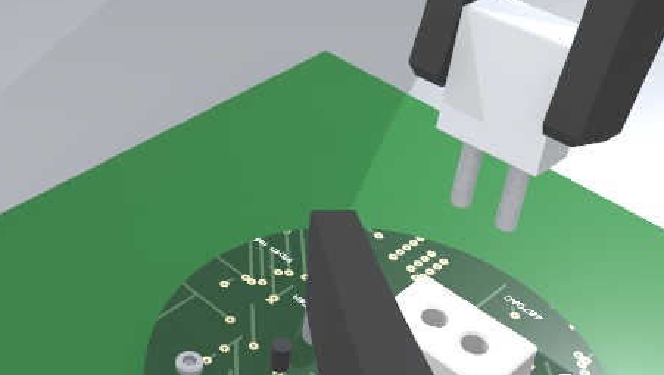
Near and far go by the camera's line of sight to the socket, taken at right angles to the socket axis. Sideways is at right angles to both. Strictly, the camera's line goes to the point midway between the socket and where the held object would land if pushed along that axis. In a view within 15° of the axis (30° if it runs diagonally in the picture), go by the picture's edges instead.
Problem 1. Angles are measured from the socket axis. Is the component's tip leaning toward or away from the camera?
It's leaning toward the camera.
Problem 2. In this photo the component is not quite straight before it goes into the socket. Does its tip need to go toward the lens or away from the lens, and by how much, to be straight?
Away from the lens, 6°
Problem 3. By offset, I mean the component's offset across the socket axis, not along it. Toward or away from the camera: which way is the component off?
Away from the camera
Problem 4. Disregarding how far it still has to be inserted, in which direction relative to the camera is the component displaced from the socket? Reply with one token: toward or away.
away
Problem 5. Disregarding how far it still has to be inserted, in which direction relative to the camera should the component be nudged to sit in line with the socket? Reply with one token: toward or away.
toward
